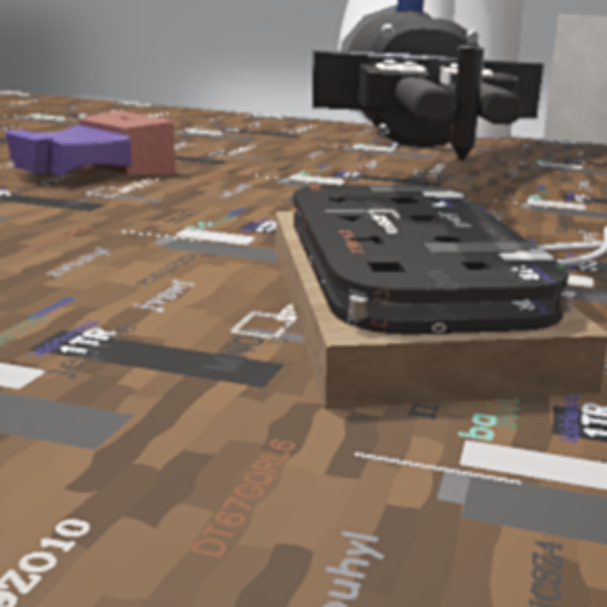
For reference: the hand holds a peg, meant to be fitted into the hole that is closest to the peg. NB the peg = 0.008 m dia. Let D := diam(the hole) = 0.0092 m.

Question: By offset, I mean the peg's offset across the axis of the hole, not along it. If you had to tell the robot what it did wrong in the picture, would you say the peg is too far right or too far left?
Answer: I'd say it's too far right.

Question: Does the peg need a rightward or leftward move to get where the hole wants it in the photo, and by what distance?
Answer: Leftward, 2 mm

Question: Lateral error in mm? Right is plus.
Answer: 2 mm
